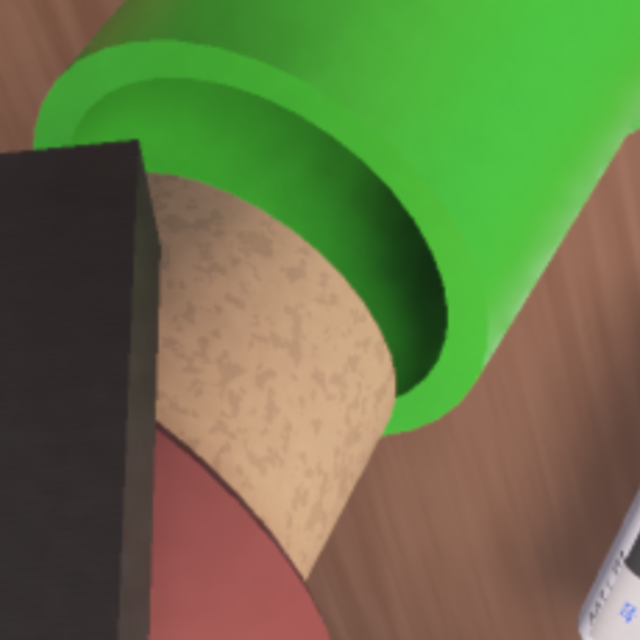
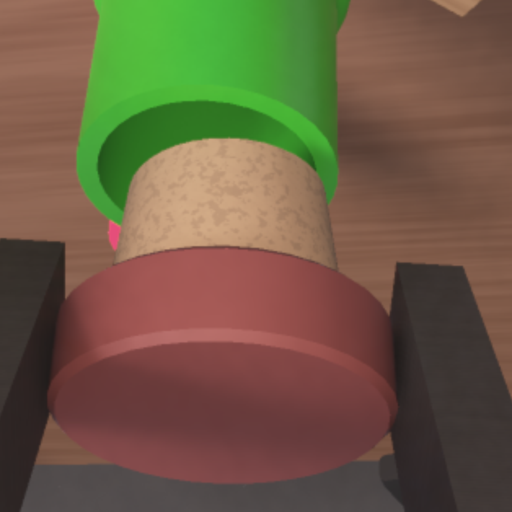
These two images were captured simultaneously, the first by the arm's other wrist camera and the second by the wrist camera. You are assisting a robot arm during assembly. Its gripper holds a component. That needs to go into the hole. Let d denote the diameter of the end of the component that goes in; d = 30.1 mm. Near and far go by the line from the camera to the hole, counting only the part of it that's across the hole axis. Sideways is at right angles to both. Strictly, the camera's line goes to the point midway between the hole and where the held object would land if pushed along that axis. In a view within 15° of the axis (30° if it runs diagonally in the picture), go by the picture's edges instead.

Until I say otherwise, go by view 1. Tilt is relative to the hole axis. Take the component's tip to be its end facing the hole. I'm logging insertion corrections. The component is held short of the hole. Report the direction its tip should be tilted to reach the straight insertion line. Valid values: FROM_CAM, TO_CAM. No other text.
FROM_CAM
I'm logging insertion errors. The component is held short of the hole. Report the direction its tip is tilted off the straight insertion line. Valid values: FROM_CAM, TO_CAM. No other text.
TO_CAM
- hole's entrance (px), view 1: (251, 253)
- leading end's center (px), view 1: (228, 319)
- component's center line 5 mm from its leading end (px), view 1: (191, 368)
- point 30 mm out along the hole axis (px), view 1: (24, 565)
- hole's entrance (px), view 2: (206, 175)
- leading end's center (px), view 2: (226, 199)
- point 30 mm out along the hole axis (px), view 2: (191, 365)
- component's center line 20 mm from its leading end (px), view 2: (223, 328)
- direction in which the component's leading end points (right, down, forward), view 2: [0.04, -0.83, 0.56]
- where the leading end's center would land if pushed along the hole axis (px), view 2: (228, 177)
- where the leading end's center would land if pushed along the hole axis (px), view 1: (254, 283)
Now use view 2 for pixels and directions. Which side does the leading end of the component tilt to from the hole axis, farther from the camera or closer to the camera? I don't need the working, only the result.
closer
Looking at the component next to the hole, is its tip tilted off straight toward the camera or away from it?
Its tip is tilted off toward the camera.
